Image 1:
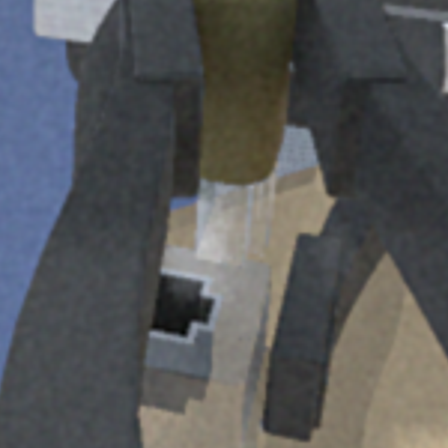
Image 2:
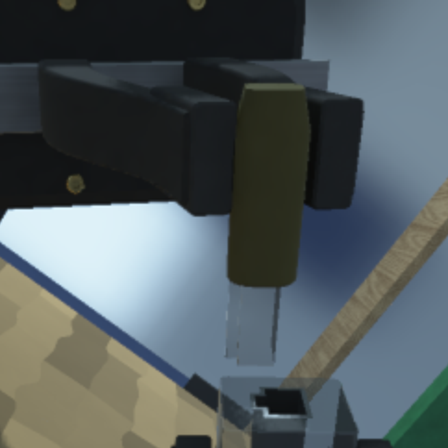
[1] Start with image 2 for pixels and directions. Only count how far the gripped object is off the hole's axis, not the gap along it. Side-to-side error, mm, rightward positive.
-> -7 mm

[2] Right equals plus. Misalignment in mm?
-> -7 mm

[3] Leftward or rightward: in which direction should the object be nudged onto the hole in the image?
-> Rightward

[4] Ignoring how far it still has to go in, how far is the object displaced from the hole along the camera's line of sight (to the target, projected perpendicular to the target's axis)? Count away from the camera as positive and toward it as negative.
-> -4 mm

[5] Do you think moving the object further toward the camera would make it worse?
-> Yes

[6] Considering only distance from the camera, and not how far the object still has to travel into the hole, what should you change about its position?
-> Move it farther from the camera
